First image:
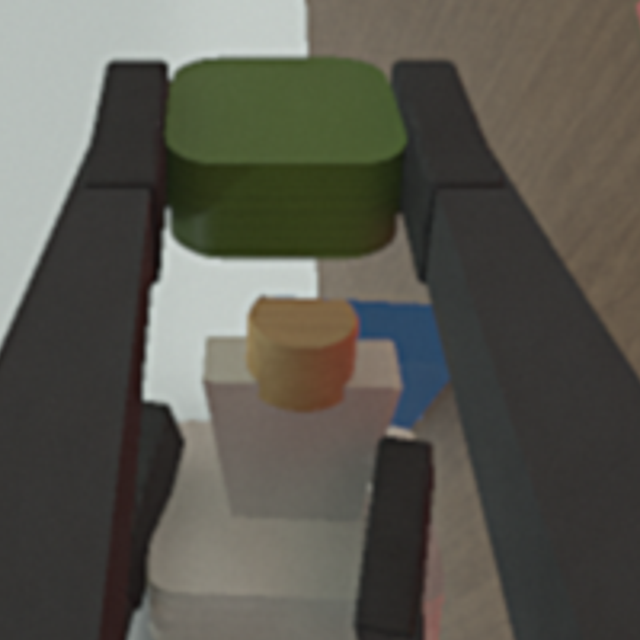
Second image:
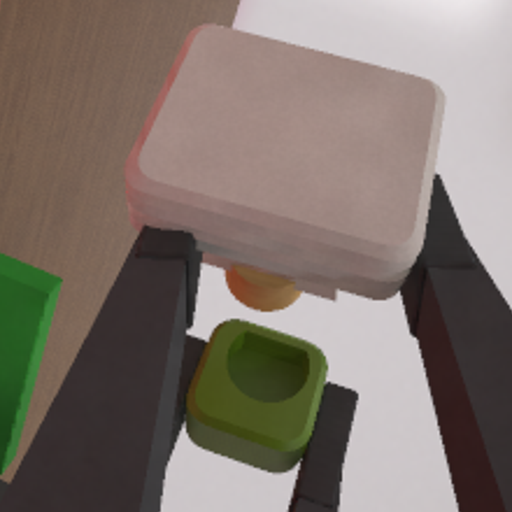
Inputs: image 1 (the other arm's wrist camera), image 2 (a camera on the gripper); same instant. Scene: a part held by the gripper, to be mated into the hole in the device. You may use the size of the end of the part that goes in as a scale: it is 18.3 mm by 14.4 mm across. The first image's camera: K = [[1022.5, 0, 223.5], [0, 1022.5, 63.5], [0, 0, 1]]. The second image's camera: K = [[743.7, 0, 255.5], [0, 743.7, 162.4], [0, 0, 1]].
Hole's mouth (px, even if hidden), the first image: (272, 185)
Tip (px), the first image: (302, 315)
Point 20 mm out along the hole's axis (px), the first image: (270, 292)
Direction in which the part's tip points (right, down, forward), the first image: [0.01, -0.93, -0.36]
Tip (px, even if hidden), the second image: (265, 276)
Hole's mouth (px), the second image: (268, 362)
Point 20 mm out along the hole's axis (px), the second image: (278, 321)
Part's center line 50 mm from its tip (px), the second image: (293, 137)
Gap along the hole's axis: 28.6 mm
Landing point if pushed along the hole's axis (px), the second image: (252, 338)
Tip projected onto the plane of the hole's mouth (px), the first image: (308, 167)

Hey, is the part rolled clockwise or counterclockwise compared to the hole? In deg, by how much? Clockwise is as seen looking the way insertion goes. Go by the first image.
Counterclockwise, 2 degrees

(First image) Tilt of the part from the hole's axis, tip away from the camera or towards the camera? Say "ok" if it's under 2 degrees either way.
Away

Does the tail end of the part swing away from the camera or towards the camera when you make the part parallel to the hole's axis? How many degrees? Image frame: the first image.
Away, 5 degrees

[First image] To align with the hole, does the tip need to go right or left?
Left

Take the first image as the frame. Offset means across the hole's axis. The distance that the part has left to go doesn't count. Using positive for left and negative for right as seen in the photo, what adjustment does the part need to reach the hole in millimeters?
+5.3 mm

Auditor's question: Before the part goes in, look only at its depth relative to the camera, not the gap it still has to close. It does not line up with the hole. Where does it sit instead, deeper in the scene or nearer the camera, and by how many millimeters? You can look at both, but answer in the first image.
Deeper in the scene, 5.3 mm

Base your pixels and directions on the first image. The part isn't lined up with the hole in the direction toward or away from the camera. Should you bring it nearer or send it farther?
Nearer

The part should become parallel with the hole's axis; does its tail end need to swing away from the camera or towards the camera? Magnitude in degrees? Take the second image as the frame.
Away, 5 degrees

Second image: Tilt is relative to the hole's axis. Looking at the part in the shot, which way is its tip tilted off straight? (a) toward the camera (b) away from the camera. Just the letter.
b
